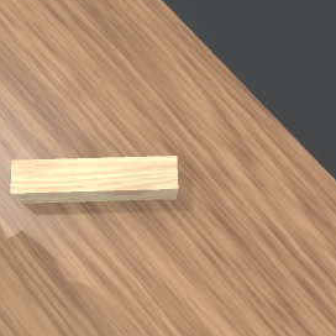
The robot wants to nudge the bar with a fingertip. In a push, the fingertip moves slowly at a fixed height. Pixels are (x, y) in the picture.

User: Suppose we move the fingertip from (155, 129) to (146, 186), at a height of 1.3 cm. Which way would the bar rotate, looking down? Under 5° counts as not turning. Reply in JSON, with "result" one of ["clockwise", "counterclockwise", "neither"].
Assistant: {"result": "clockwise"}
